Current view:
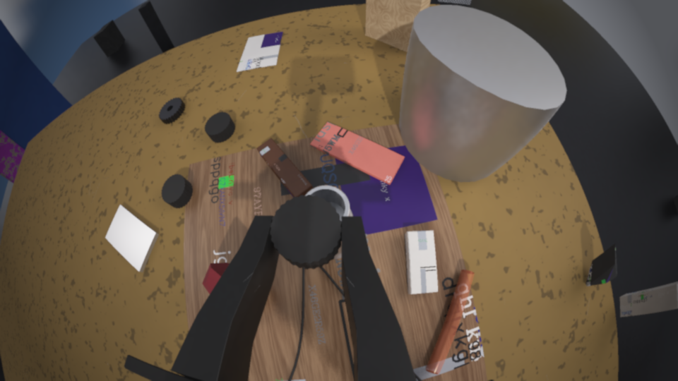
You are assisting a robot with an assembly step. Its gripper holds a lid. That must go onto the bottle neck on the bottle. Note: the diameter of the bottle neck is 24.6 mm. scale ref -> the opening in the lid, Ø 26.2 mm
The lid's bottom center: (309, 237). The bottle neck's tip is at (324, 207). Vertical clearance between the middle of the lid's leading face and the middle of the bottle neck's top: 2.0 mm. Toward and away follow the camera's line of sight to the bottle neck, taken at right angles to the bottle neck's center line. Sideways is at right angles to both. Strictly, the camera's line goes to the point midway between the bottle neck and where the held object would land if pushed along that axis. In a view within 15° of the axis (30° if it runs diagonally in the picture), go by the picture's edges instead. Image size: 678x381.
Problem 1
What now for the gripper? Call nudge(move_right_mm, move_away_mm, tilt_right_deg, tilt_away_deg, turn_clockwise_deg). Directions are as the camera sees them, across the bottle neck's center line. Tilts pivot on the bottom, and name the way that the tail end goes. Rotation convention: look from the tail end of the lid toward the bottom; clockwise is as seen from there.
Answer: nudge(12.3, 11.2, -3, -2, 0)
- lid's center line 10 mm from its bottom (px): (306, 230)
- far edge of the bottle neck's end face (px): (315, 187)
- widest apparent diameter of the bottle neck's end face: 48 px
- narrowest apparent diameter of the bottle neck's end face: 45 px
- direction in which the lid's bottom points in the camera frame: [0.00, 0.45, 0.89]
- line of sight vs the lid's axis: 18°
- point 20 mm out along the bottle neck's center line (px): (319, 191)
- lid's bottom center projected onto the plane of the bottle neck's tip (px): (310, 238)
